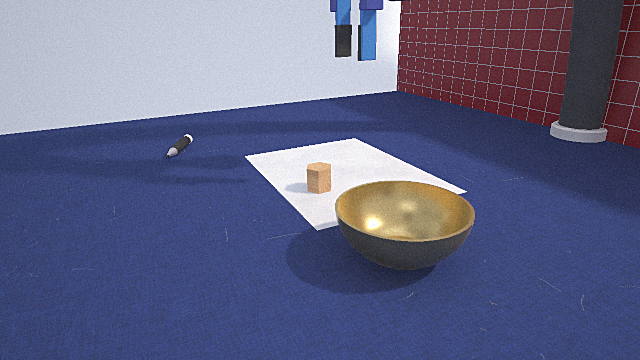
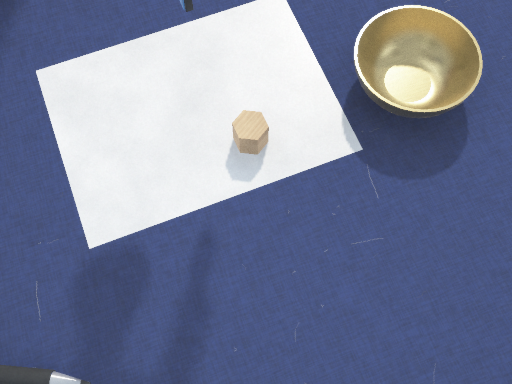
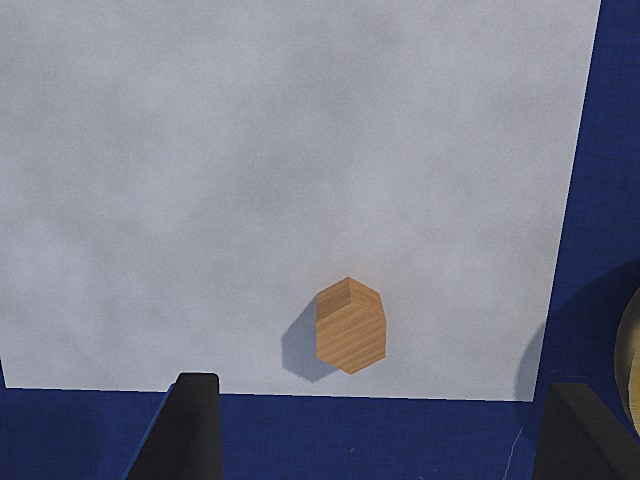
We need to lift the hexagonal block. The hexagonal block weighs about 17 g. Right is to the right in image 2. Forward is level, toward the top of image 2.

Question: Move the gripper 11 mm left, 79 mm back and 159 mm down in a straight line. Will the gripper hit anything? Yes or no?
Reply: Yes
